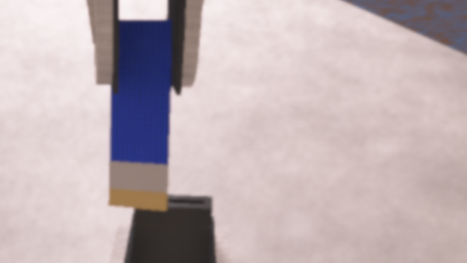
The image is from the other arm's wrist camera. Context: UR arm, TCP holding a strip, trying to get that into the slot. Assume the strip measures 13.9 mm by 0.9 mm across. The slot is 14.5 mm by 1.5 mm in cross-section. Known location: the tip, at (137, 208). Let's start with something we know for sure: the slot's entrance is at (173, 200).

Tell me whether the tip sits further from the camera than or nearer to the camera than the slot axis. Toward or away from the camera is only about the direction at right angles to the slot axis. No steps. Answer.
Nearer
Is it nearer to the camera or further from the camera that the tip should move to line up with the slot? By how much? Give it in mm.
8.7 mm further
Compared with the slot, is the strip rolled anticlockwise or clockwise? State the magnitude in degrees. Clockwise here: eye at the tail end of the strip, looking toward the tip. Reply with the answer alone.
18.9° clockwise
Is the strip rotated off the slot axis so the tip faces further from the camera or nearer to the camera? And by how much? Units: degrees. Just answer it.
25.0° nearer
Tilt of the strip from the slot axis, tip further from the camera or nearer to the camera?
Nearer
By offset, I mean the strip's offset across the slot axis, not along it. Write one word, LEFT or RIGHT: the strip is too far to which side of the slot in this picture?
LEFT
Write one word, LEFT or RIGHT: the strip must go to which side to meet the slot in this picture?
RIGHT
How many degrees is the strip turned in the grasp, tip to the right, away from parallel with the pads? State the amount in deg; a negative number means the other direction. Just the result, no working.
-2.1
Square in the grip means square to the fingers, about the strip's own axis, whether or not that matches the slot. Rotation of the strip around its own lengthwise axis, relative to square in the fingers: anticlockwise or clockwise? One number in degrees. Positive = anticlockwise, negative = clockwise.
-28.4
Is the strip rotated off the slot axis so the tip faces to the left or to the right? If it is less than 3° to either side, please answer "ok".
ok
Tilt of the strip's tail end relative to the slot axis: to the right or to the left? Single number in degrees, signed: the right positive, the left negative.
1.2
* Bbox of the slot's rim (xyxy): [142, 197, 203, 203]
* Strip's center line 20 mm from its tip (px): (139, 116)
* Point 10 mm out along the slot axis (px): (174, 163)
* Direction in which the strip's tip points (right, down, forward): [-0.05, 0.98, 0.20]
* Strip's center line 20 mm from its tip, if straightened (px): (136, 124)
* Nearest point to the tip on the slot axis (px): (173, 189)
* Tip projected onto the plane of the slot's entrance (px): (137, 219)
